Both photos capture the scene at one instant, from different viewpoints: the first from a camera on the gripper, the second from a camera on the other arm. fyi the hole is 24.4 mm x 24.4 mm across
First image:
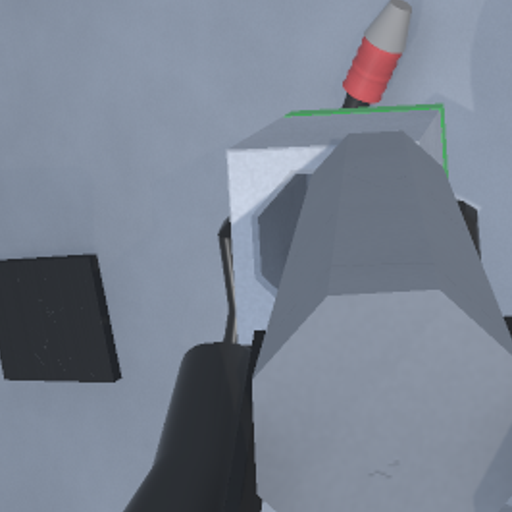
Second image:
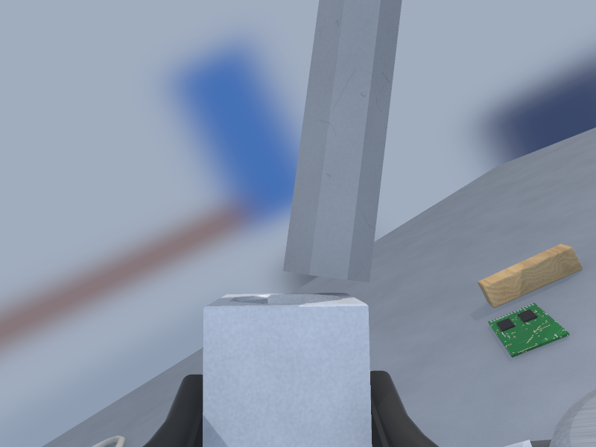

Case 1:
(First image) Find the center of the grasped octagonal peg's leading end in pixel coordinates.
[378, 198]
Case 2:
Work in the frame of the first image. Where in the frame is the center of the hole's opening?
[327, 244]
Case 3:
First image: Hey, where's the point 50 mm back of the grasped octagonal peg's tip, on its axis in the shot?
[382, 273]
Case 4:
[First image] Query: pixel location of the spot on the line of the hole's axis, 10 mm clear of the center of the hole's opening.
[316, 259]
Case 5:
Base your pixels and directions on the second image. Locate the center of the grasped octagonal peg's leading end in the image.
[324, 276]
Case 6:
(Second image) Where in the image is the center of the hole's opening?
[286, 298]
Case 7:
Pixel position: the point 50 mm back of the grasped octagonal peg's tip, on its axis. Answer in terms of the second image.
[347, 94]
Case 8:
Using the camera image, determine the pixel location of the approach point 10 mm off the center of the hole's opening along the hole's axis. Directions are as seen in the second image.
[285, 257]
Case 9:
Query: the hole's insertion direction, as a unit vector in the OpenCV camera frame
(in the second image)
[0.01, 1.00, -0.09]
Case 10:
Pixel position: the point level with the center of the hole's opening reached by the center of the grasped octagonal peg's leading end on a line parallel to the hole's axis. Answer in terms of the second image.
[325, 295]
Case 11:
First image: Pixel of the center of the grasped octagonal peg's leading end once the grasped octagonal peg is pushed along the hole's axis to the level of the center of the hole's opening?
[382, 192]
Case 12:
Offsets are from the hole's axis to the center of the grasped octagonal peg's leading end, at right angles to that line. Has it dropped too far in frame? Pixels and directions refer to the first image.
No
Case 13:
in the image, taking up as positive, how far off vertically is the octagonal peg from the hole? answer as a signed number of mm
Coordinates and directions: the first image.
+9.2 mm
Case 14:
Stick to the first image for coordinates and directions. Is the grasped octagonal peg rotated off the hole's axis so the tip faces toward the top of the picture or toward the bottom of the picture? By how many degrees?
Down, 1°
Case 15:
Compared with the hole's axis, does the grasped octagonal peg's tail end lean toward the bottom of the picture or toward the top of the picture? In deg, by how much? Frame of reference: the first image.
Up, 1°
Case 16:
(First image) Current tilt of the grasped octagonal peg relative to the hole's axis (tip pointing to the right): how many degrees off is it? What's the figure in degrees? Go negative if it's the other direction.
-8
